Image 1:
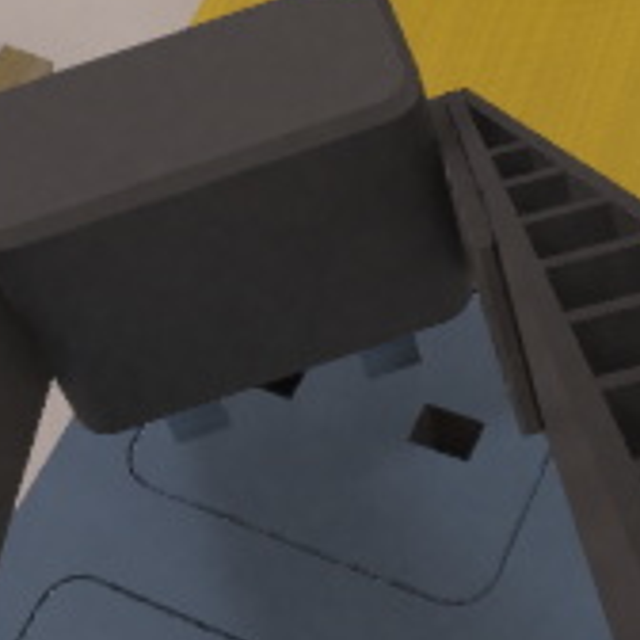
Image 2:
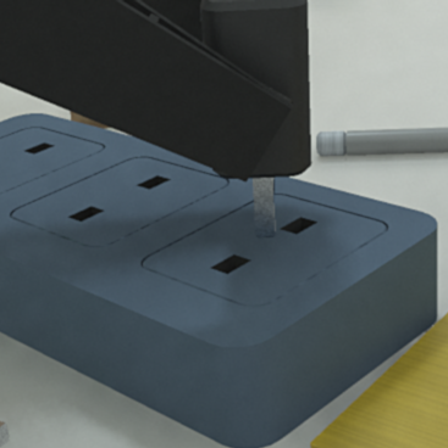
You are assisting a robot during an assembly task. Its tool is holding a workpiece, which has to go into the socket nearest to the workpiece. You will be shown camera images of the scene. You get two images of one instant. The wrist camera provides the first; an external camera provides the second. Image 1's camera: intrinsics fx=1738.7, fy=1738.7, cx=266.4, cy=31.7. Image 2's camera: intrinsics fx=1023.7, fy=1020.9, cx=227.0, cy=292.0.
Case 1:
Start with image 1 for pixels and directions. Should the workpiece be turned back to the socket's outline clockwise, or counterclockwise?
clockwise
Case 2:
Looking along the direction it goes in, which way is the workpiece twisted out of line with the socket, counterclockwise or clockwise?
It's twisted 41° counterclockwise out of line.
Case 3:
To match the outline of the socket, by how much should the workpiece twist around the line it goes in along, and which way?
Clockwise, 41°.
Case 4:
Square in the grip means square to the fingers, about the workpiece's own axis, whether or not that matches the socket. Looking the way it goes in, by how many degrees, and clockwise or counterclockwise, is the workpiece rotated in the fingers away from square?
It's rotated 5° counterclockwise away from square.
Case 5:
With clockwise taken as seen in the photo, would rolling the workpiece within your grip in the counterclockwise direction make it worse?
Yes
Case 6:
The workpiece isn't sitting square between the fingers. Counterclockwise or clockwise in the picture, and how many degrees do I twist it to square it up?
Clockwise, 5°
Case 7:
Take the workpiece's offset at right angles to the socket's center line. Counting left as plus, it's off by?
5.9 mm
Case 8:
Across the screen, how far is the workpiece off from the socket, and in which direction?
5.9 mm to the left
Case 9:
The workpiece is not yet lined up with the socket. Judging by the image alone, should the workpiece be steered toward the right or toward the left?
Toward the right
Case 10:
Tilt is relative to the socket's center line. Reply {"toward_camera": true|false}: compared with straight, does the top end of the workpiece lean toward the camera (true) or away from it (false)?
{"toward_camera": false}
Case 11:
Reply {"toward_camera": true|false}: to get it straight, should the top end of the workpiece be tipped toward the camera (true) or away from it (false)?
{"toward_camera": true}
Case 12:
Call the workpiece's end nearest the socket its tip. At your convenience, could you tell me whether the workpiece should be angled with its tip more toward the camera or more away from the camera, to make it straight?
Away
